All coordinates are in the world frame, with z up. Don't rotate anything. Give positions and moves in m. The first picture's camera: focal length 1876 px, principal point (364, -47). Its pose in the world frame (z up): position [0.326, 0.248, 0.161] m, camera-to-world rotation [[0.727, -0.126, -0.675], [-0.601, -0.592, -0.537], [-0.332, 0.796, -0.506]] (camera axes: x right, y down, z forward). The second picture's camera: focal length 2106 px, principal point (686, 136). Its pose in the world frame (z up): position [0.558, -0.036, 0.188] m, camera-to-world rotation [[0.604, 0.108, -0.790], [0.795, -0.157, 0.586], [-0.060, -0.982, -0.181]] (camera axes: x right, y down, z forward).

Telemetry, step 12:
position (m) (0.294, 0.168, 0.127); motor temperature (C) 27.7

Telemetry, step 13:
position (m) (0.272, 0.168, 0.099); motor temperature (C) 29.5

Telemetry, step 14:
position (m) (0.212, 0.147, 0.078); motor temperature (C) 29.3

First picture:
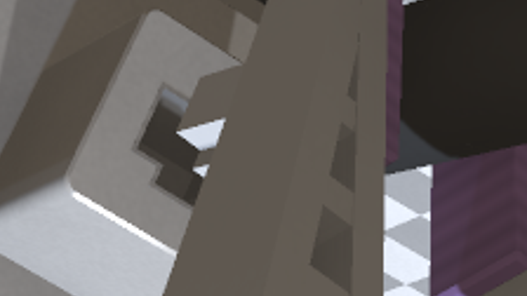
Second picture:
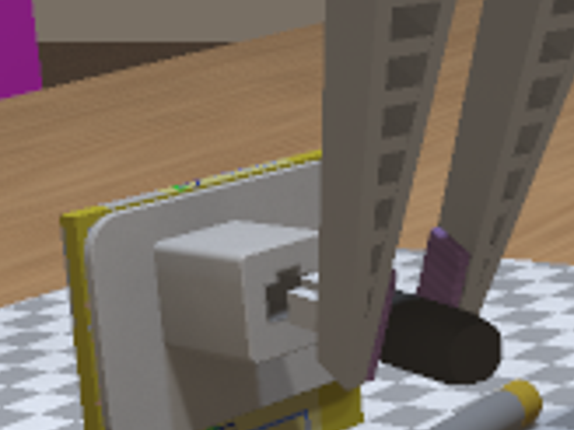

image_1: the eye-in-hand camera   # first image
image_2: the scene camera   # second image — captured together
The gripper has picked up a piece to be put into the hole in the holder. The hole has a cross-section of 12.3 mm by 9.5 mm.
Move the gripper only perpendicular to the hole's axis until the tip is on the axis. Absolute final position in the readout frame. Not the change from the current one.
(0.212, 0.147, 0.078)

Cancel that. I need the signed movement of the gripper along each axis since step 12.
(-0.082, -0.021, -0.049)
